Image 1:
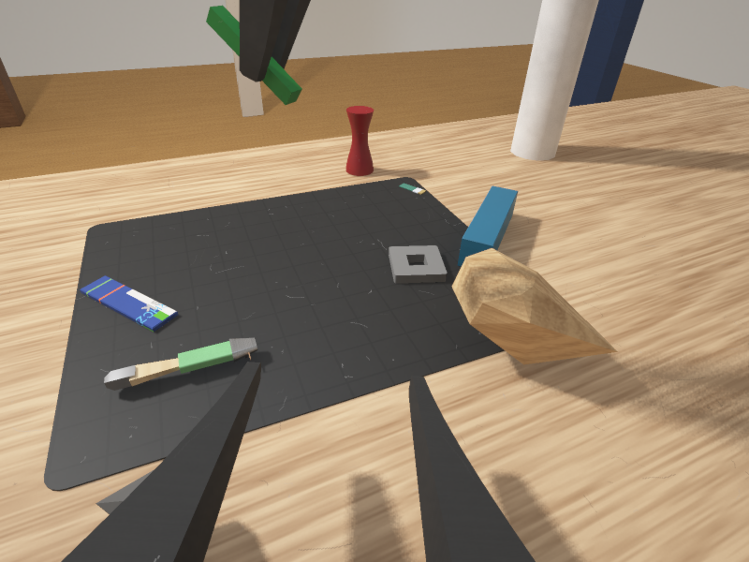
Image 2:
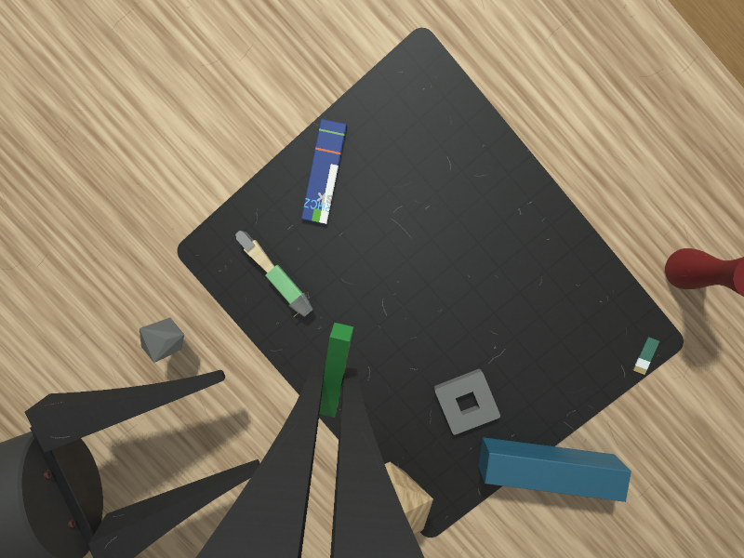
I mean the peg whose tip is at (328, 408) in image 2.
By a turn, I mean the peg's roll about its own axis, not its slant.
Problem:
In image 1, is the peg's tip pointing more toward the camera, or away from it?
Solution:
toward
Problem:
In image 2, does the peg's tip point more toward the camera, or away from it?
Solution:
away
